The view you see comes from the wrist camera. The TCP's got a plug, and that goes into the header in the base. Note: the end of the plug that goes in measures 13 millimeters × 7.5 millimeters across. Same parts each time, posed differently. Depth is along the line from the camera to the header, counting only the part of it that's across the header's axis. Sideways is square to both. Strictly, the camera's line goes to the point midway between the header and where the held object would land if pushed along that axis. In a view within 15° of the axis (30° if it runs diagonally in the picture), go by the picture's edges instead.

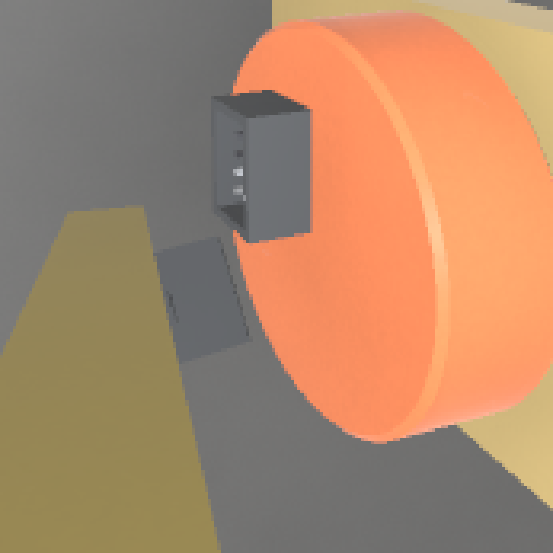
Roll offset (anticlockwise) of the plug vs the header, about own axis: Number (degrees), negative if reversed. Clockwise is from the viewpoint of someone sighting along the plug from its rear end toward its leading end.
31
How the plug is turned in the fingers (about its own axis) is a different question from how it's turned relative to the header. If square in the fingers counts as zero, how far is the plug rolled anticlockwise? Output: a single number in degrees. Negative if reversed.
31
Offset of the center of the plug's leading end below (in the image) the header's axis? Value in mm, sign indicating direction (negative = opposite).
14.7
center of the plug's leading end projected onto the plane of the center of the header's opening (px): x=242, y=286
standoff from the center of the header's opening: 2.5 mm

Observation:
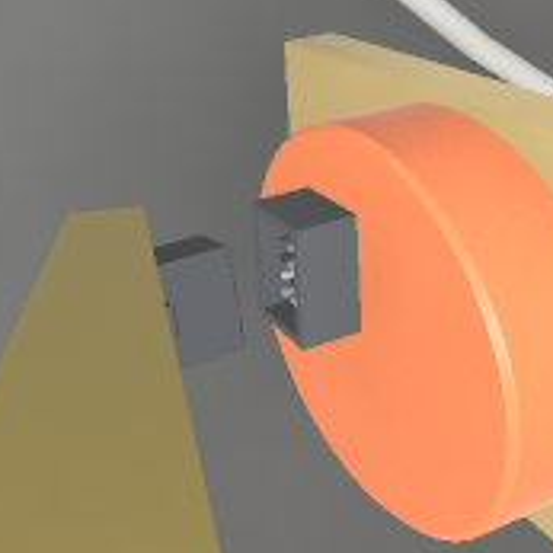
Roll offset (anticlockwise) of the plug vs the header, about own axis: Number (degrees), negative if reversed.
12
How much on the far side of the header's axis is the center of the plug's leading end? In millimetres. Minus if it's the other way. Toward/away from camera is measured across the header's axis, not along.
0.0
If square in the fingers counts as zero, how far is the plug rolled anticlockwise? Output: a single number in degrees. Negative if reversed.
12
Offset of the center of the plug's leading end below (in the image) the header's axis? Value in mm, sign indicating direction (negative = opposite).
0.0
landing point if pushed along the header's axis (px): x=277, y=274
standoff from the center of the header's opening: 7.8 mm

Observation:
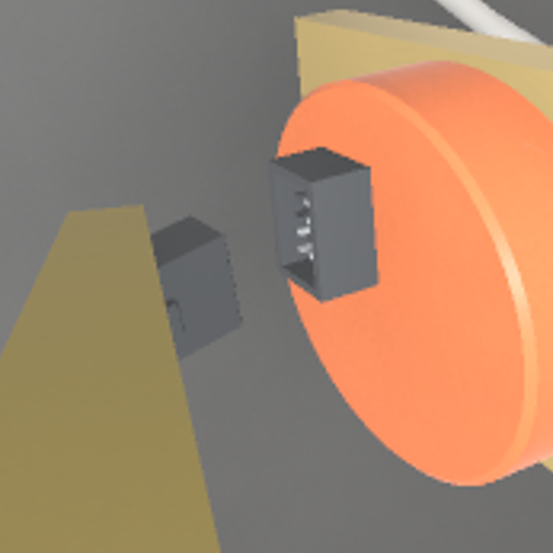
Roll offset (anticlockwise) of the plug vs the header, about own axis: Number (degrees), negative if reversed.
-2
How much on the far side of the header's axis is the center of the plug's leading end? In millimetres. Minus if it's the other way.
1.2
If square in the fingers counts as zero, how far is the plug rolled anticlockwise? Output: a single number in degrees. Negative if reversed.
0
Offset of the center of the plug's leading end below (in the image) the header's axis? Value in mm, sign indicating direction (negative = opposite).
2.2
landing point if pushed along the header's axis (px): x=294, y=246
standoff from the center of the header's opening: 11.7 mm
